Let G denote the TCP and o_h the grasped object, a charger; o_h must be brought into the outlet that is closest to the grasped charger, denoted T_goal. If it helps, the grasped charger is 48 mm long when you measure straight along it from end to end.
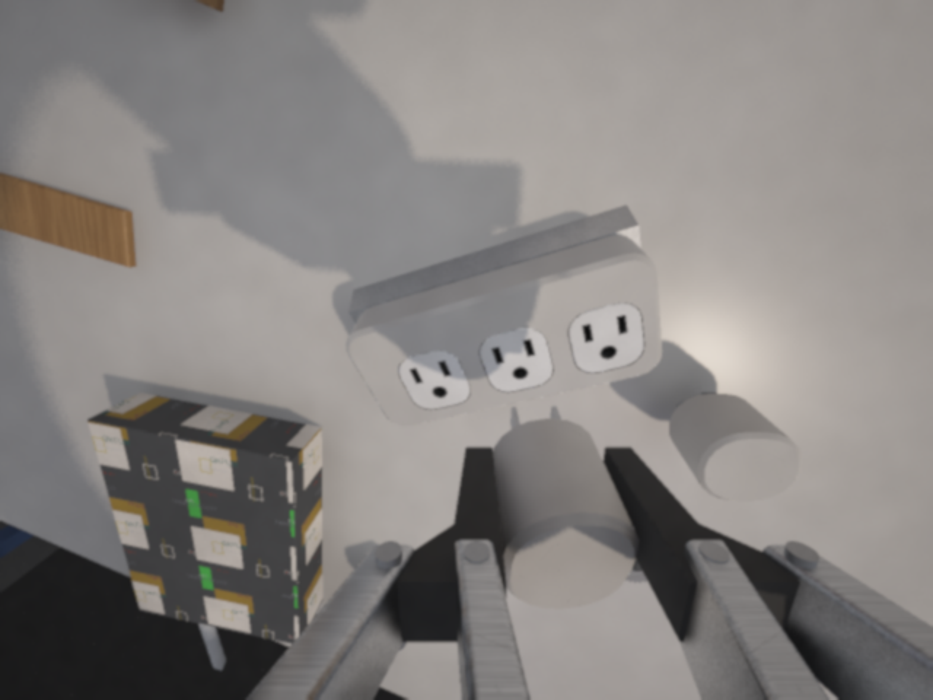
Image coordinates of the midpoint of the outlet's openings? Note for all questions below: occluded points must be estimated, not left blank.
(516, 362)
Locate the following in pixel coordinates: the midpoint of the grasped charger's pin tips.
(531, 426)
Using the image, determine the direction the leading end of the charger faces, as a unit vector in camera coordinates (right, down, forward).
[-0.04, -0.51, 0.86]
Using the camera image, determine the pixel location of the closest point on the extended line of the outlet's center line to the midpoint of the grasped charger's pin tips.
(523, 426)
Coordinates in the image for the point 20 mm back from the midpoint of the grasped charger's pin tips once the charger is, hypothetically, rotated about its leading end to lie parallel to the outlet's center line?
(537, 476)
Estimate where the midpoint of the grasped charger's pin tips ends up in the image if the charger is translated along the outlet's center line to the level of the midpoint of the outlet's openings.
(523, 362)
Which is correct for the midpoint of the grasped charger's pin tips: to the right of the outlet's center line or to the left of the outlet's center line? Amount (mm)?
Right, 2.7 mm
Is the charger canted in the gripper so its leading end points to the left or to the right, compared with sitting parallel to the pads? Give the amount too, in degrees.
Left, 3 degrees
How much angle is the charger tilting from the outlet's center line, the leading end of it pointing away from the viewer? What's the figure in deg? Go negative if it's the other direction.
3
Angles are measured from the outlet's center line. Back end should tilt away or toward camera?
away
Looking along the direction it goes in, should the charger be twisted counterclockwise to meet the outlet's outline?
Yes.
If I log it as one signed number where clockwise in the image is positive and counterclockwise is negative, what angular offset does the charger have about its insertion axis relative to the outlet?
18°
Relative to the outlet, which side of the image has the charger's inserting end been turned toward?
Left
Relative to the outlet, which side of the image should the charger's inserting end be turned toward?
Right
